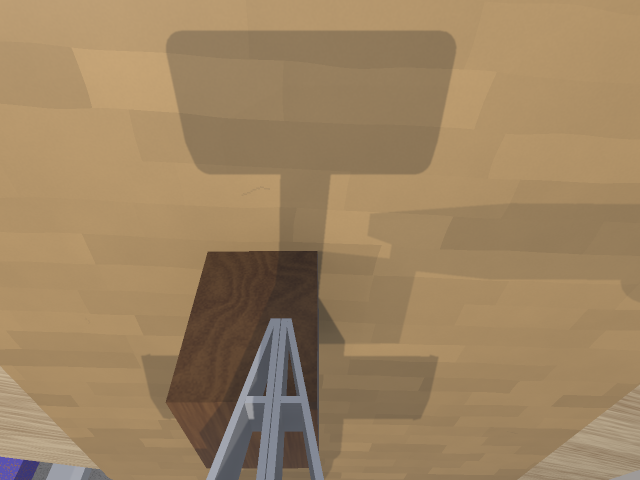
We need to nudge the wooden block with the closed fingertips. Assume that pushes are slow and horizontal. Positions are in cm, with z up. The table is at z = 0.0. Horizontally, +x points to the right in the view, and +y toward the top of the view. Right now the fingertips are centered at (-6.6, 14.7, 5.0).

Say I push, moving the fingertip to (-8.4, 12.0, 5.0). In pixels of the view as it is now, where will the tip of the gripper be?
(233, 375)

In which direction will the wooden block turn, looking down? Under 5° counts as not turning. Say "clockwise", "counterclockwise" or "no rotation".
counterclockwise

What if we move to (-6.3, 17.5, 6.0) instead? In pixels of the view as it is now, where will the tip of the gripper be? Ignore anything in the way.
(283, 297)

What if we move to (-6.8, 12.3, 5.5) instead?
(279, 385)

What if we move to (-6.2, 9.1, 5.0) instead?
(302, 412)

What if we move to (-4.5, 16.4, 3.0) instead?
(352, 237)

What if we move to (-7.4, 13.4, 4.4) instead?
(260, 337)

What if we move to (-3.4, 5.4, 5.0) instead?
(366, 447)

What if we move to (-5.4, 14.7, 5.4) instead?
(324, 342)

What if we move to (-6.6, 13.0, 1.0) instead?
(291, 266)
